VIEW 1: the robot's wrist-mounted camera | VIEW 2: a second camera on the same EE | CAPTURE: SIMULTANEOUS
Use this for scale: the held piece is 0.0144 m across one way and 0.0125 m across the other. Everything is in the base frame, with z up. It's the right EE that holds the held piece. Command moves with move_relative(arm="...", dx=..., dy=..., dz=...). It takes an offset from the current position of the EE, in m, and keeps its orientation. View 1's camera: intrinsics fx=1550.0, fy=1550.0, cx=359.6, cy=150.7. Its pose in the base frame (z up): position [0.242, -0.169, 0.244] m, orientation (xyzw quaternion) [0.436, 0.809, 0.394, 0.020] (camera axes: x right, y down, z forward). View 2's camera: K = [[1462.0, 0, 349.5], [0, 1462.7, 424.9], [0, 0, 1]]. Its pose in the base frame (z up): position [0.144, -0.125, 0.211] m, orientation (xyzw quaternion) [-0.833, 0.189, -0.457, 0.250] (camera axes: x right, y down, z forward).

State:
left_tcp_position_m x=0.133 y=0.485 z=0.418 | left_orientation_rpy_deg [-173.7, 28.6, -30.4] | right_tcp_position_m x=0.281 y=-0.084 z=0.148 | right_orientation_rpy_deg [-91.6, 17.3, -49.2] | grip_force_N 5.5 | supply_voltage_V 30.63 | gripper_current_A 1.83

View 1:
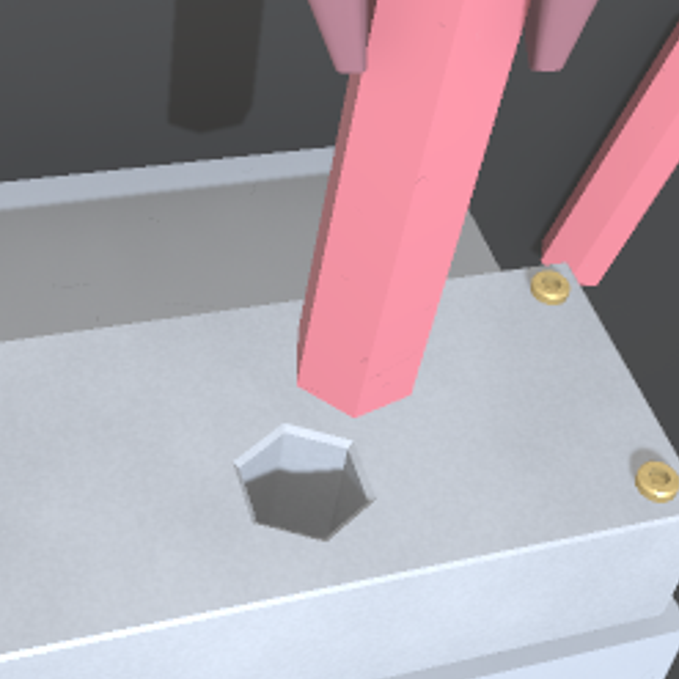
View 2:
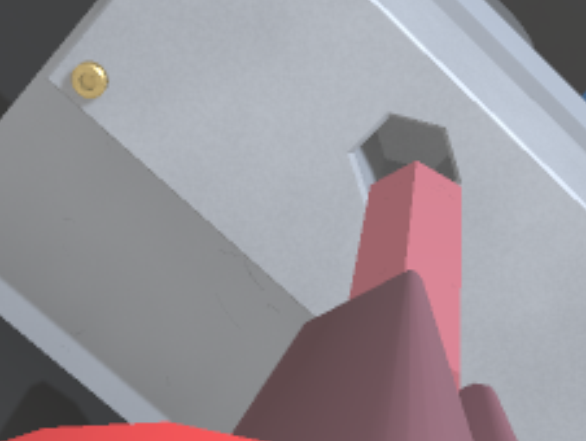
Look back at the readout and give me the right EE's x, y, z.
x=0.281 y=-0.084 z=0.148

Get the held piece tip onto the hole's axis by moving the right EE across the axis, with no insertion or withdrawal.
move_relative(arm="right", dx=0.000, dy=0.000, dz=-0.007)

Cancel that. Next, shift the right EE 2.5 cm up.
move_relative(arm="right", dx=0.000, dy=0.000, dz=0.025)
